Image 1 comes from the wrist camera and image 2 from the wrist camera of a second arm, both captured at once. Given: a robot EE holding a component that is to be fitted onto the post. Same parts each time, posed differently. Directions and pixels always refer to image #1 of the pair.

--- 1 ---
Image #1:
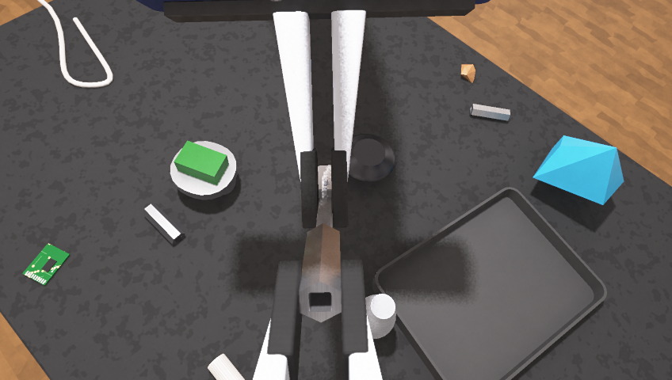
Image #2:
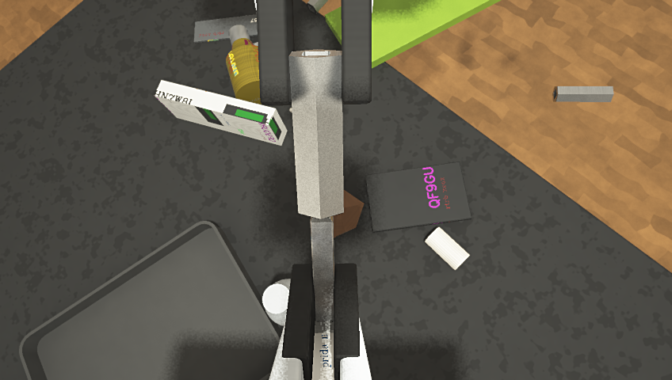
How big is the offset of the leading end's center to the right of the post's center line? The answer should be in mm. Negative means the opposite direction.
0.0
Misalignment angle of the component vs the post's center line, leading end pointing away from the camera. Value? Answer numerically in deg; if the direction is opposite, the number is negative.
0
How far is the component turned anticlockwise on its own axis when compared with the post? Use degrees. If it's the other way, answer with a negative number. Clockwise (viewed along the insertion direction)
0
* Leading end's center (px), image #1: [323, 239]
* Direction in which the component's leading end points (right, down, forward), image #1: [0.00, -0.33, 0.94]
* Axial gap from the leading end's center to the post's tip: 1.9 mm

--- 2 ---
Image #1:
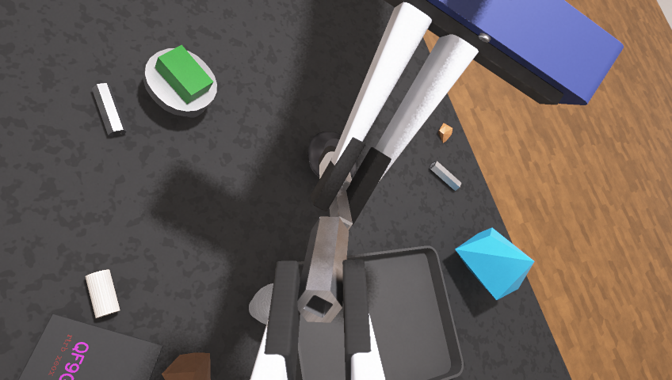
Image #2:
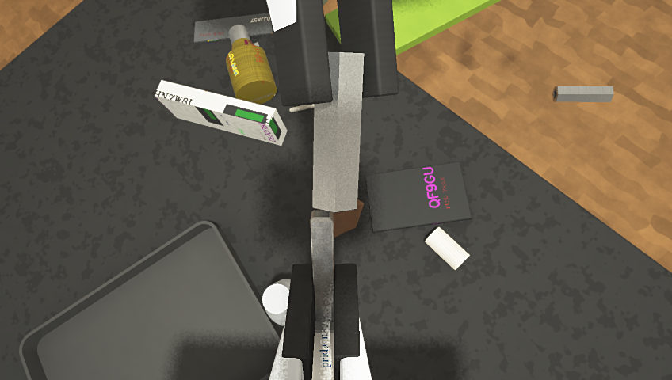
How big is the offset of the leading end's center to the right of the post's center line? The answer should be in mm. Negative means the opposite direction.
-4.7
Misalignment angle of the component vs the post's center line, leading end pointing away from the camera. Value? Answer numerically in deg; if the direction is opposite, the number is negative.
-6
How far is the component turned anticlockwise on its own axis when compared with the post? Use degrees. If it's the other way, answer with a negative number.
1
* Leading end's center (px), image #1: [330, 230]
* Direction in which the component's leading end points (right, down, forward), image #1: [0.07, -0.46, 0.89]
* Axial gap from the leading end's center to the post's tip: 1.2 mm

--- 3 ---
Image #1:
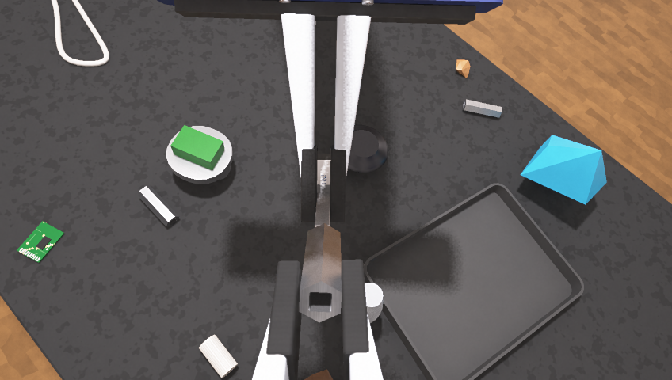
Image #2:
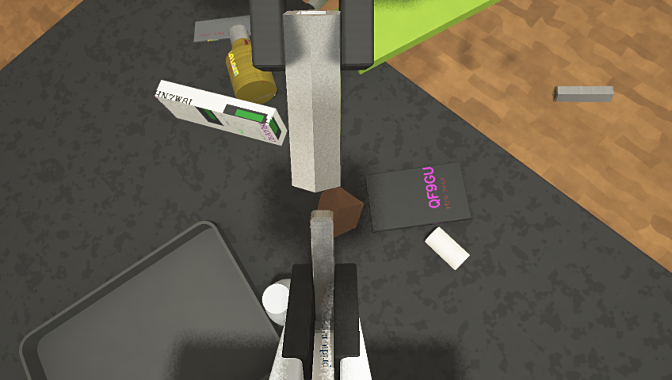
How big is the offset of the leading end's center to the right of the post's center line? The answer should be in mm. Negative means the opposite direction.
0.7
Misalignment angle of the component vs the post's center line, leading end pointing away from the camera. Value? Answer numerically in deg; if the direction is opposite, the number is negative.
2
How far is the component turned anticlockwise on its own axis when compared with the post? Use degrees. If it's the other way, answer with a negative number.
-2
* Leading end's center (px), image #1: [323, 239]
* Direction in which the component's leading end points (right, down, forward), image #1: [0.00, -0.33, 0.94]
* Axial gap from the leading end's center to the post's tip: 11.4 mm
